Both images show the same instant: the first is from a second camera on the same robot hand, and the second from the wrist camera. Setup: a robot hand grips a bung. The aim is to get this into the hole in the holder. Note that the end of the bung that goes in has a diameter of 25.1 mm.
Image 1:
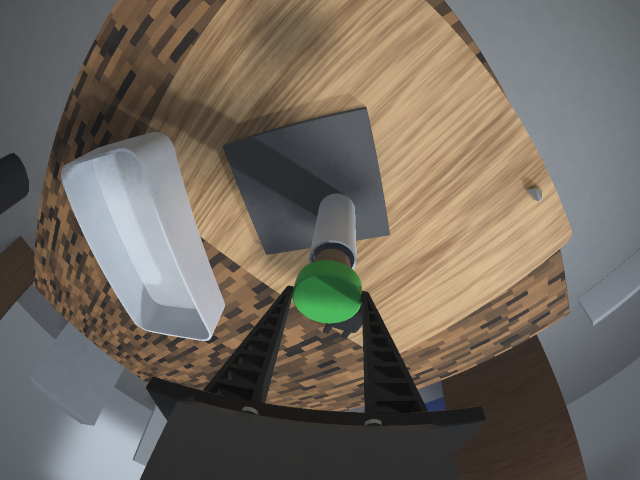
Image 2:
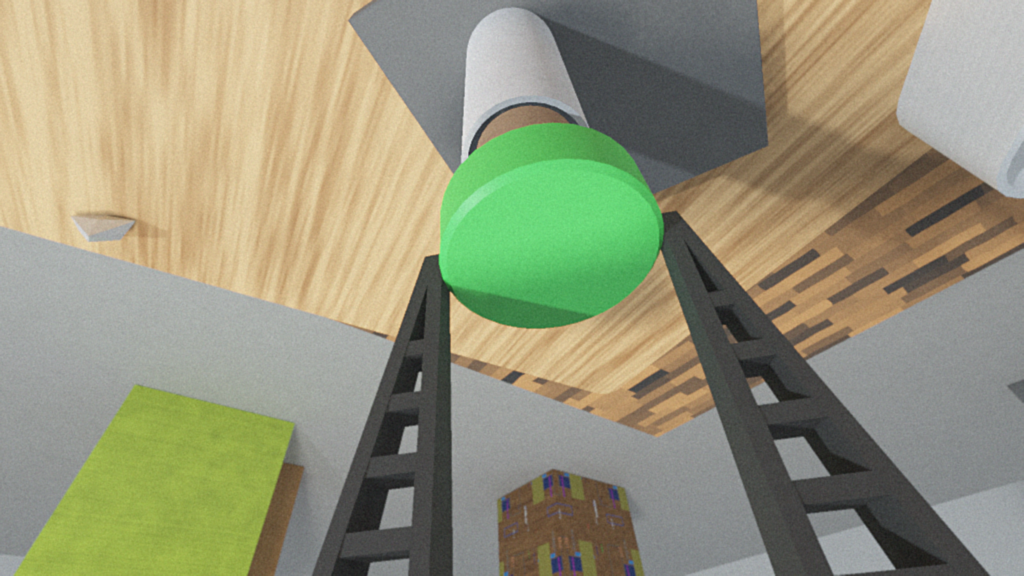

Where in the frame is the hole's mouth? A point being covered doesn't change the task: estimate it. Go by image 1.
(332, 260)
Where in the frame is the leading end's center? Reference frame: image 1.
(332, 263)
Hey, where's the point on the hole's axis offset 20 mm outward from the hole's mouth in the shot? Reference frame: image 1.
(330, 283)
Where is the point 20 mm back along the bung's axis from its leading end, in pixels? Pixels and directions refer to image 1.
(328, 285)
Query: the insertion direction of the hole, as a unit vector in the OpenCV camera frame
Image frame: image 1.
[0.11, -0.54, 0.84]
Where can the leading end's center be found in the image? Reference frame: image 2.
(527, 156)
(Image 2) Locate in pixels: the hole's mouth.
(528, 162)
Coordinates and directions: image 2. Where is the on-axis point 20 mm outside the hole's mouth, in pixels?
(537, 219)
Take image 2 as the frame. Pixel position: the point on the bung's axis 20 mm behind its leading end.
(541, 215)
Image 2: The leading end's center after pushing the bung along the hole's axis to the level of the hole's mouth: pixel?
(527, 154)
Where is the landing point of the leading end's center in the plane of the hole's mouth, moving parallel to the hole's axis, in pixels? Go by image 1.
(332, 262)
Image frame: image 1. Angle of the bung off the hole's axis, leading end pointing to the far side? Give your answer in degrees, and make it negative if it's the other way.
2
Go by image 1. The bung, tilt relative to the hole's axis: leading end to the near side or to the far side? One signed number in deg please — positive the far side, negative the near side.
2
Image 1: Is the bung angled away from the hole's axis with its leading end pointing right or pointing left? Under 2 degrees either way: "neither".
right
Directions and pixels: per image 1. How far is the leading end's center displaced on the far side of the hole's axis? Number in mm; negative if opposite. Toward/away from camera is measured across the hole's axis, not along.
1.9
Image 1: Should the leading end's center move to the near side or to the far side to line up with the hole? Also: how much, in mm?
1.9 mm to the near side
